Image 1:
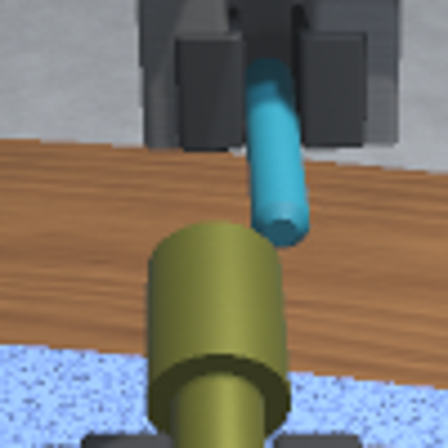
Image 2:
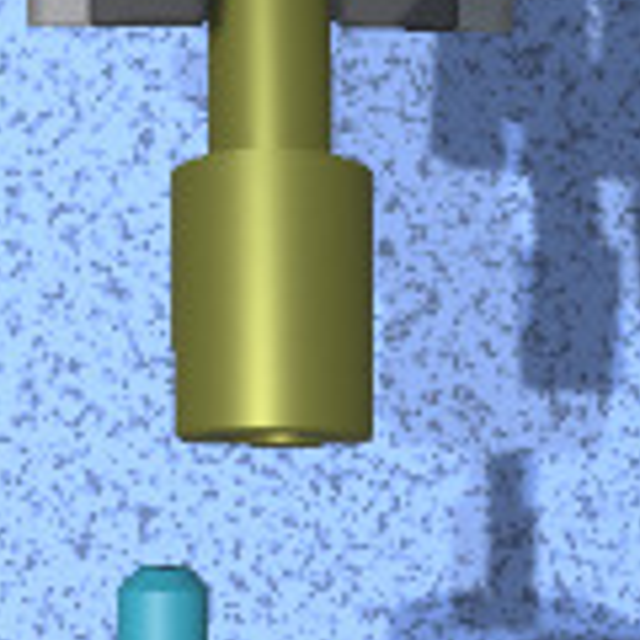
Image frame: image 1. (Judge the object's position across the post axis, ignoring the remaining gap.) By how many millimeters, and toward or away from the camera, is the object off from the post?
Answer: 2.0 mm toward the camera.
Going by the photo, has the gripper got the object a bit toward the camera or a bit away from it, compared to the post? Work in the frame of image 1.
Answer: A bit toward the camera, 2.0 mm.
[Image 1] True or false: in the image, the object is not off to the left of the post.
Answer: False
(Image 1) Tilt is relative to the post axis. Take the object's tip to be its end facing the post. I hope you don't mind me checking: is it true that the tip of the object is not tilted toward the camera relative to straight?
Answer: No
